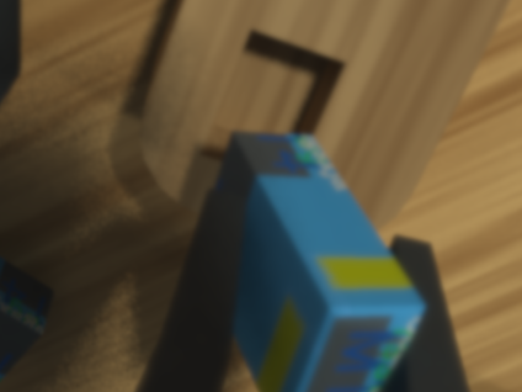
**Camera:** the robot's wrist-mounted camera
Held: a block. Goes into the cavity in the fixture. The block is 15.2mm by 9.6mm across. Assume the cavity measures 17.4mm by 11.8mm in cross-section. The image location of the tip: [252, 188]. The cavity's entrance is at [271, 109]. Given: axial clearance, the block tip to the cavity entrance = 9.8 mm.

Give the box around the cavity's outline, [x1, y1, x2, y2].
[199, 28, 346, 184]
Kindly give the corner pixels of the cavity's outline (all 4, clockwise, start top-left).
[251, 28], [346, 62], [291, 184], [199, 154]
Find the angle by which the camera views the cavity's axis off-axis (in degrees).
27
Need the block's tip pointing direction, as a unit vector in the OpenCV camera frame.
[-0.36, -0.49, 0.80]
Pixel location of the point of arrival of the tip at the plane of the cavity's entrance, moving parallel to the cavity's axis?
[253, 145]
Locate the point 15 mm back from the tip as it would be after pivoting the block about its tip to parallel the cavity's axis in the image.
[249, 268]
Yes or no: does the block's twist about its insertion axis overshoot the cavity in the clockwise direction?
No
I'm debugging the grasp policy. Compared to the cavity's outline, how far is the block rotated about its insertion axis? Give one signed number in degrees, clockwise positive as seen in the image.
-5°
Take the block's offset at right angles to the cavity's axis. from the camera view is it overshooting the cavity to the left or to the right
to the left
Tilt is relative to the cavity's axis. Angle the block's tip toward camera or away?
away
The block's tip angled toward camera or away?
toward
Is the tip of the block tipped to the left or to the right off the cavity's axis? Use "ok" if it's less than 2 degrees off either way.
left
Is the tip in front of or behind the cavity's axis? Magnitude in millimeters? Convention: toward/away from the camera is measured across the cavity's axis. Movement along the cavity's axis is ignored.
4.9 mm behind
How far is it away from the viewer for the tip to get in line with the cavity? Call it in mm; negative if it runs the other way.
-4.9
